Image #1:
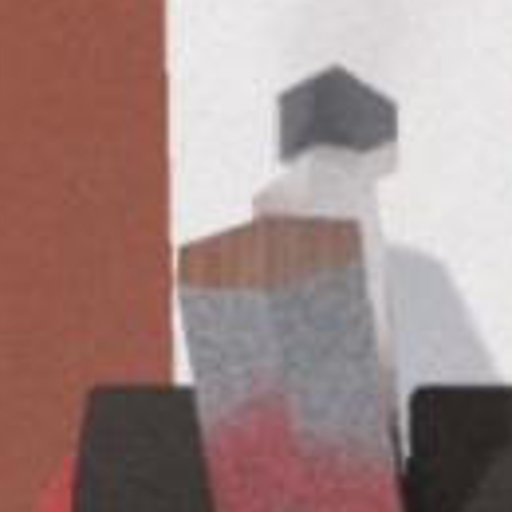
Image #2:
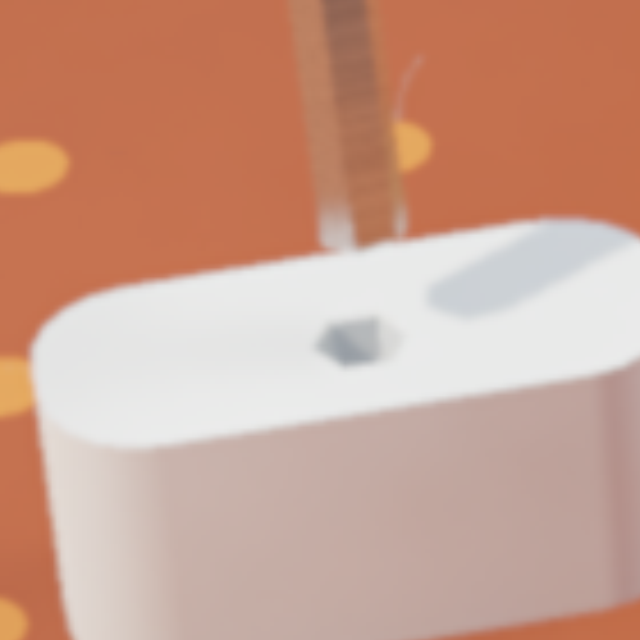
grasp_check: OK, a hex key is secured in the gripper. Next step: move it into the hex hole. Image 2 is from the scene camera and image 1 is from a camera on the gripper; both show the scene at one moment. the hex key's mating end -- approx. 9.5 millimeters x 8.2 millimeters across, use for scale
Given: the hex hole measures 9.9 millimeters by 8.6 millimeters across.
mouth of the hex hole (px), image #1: (336, 136)
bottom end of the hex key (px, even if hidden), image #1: (319, 218)
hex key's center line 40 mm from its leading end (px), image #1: (328, 483)
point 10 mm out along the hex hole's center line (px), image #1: (304, 184)
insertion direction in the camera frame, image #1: [0.22, -0.45, 0.86]
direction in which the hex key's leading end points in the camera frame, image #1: [-0.01, -0.46, 0.89]
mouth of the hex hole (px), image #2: (361, 339)
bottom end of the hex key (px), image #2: (365, 238)
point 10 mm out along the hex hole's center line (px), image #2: (354, 262)
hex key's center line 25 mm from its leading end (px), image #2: (335, 15)
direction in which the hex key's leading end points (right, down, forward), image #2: [0.10, 0.90, 0.42]
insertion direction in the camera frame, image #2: [0.04, 0.79, 0.61]
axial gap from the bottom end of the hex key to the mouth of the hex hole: 12 mm
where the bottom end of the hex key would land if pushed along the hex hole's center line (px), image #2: (374, 329)
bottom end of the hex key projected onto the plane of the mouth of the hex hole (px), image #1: (355, 159)
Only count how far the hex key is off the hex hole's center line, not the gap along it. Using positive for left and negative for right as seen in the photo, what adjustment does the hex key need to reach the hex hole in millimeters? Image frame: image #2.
+1 mm
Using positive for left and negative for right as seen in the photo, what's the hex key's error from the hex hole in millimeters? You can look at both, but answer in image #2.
-1 mm
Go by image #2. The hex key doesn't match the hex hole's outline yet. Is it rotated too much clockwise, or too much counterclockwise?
It's rotated too much counterclockwise.
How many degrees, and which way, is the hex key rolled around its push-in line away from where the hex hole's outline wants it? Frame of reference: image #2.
9° counterclockwise.
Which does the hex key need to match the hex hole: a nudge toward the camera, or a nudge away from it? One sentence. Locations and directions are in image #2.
It needs a nudge toward the camera.
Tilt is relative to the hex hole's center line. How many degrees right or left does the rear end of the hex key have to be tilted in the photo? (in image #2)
2° right.
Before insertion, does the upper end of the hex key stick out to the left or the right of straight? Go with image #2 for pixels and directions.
left
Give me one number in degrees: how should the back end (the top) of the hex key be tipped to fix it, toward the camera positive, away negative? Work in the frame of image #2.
+13°
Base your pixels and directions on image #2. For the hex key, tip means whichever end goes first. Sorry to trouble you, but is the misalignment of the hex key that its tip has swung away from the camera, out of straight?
No
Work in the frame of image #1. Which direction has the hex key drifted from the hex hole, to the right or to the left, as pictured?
It has drifted to the right.
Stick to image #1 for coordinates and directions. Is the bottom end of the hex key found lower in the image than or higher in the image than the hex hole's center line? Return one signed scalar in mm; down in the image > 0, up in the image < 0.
2
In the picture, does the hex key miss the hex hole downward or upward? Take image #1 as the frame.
It misses downward in the picture.
